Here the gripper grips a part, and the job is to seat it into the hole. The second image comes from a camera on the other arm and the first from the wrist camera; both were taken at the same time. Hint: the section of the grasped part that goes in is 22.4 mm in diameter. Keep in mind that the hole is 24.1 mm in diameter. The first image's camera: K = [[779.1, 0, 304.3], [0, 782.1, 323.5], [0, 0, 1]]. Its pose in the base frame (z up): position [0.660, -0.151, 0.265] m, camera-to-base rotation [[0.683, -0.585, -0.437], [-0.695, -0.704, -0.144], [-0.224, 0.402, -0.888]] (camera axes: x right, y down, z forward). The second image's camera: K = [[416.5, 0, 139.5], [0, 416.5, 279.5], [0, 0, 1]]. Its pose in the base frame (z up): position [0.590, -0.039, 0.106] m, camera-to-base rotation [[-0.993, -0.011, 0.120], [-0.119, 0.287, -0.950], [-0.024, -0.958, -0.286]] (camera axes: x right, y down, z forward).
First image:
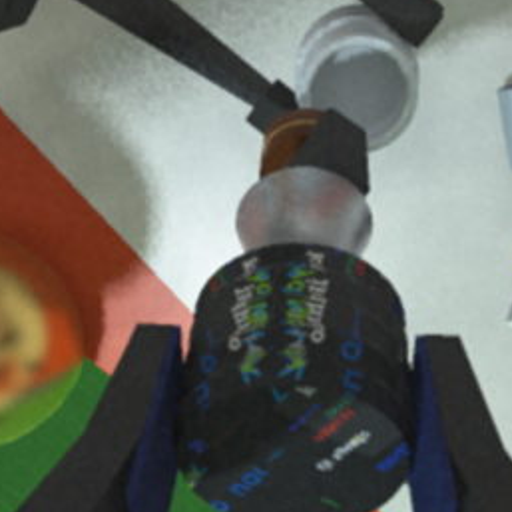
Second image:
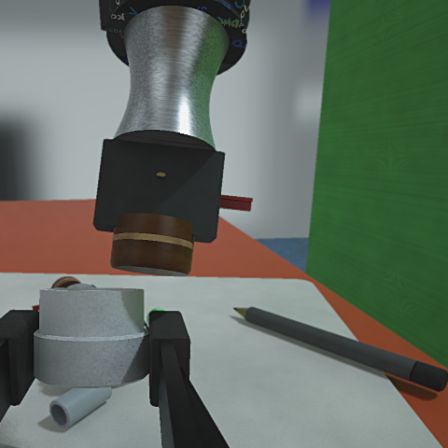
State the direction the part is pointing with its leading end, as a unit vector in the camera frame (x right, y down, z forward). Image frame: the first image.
[0.03, -0.68, 0.73]
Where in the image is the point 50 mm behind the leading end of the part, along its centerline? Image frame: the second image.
(169, 95)
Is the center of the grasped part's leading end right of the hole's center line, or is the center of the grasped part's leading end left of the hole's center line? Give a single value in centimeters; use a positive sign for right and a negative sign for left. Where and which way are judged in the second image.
+1.6
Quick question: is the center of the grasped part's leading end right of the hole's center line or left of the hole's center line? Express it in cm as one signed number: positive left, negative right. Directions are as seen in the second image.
-1.6
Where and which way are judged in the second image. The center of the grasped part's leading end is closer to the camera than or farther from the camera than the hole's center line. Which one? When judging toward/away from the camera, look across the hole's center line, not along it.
Closer
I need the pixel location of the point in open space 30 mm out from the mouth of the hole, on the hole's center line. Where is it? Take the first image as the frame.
(363, 146)
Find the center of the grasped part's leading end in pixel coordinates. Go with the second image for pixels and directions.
(149, 271)
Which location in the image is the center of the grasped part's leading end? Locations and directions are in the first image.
(307, 147)
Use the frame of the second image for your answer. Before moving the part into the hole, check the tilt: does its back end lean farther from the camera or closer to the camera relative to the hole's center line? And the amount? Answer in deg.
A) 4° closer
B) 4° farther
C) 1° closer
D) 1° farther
B
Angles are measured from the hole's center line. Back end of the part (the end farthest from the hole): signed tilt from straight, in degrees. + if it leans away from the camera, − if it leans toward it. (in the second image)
4°
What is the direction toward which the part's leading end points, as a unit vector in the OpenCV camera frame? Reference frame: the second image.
[-0.11, 0.99, -0.06]
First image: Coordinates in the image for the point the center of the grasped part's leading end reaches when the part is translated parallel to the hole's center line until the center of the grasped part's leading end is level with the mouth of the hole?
(307, 139)
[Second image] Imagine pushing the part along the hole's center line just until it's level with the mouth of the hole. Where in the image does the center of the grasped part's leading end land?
(149, 289)
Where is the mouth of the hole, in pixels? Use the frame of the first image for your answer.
(358, 97)
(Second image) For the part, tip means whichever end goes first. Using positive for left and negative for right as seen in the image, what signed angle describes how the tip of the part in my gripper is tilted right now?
6°
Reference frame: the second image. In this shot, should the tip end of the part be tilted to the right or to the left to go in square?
It should be tilted to the right.
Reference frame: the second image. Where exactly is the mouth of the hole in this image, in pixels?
(92, 289)
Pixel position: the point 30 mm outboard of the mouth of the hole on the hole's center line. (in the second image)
(93, 183)
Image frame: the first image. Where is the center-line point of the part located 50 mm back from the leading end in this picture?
(301, 275)
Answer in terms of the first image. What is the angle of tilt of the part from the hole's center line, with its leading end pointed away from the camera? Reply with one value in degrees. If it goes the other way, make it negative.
-7
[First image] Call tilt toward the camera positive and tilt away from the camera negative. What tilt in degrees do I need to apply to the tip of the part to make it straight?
-7°
